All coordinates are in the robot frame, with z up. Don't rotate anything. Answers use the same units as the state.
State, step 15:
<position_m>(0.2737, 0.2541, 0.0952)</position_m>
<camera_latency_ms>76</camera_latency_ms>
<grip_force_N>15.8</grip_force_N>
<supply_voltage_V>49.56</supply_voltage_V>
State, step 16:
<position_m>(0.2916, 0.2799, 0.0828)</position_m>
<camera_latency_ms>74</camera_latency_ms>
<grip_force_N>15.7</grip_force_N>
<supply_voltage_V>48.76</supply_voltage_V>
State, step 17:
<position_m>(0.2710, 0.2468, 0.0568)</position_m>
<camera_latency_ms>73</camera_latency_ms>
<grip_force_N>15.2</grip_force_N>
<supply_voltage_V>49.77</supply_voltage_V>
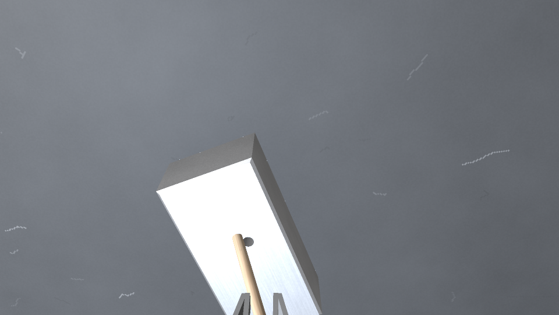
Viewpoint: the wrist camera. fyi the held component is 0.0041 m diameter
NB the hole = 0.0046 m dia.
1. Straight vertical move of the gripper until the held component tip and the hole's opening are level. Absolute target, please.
(0.2710, 0.2468, 0.0543)
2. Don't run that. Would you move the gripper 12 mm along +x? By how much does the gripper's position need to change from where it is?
(0.0120, 0.0000, 0.0000)
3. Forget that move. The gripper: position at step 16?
(0.2916, 0.2799, 0.0828)
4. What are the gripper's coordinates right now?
(0.2710, 0.2468, 0.0568)
